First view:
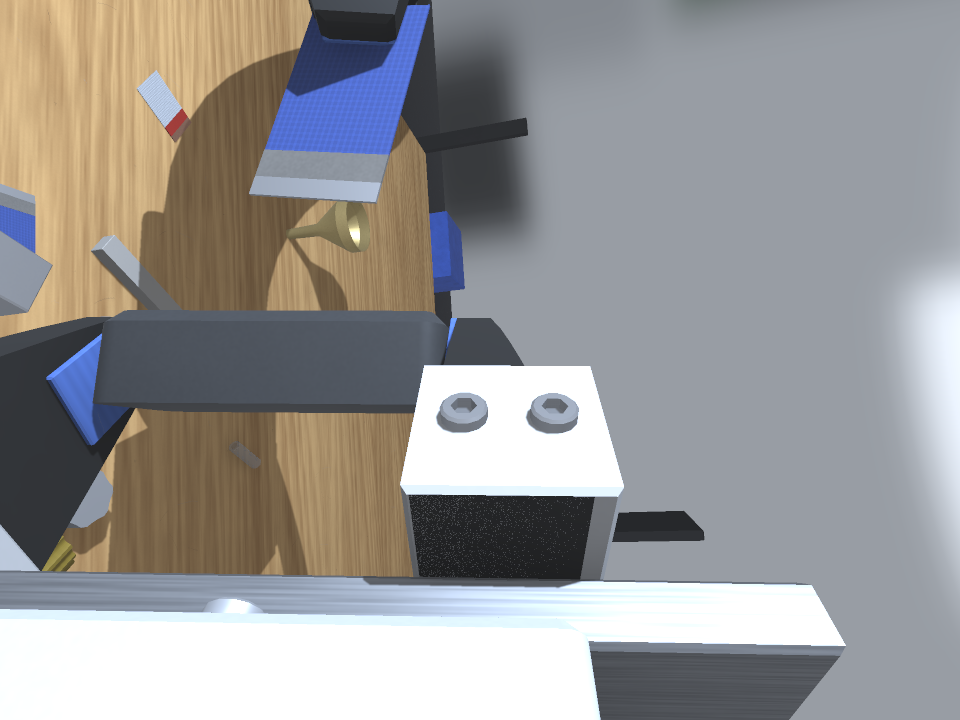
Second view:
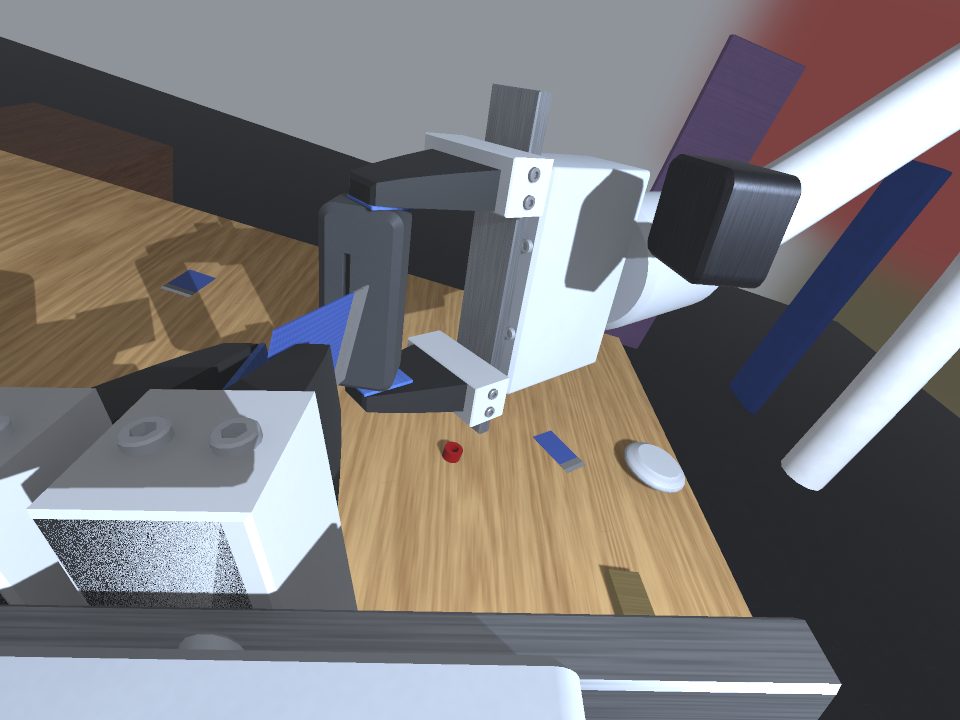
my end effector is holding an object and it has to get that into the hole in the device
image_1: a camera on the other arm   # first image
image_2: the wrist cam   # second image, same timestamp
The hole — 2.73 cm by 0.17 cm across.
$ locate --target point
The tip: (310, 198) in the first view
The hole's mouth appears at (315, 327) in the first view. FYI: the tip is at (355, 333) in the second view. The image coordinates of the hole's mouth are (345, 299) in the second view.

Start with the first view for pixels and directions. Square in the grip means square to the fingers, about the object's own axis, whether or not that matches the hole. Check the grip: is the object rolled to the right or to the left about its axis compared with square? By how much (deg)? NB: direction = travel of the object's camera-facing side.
left, 18 deg
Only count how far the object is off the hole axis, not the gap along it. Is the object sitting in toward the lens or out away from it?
in
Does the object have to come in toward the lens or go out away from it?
out
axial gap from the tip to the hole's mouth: 22.4 mm
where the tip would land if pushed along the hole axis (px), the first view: (302, 316)
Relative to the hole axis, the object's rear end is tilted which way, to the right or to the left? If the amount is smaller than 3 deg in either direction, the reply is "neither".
right
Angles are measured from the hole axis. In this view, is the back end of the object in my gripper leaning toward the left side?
No
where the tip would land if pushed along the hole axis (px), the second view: (375, 301)
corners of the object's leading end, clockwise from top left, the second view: (366, 287), (368, 287), (345, 377), (343, 376)
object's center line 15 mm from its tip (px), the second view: (332, 349)
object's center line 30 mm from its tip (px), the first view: (351, 68)
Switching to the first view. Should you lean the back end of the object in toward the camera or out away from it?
toward
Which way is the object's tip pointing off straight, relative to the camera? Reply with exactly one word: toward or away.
toward
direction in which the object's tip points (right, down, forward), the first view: [-0.19, 0.95, -0.25]
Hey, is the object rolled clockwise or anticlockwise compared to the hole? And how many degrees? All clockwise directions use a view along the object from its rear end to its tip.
clockwise, 10 deg
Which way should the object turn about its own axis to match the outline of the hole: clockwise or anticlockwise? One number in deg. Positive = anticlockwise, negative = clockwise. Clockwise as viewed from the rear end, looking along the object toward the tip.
10
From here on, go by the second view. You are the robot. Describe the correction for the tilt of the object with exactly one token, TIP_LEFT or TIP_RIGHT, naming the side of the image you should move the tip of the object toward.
TIP_LEFT
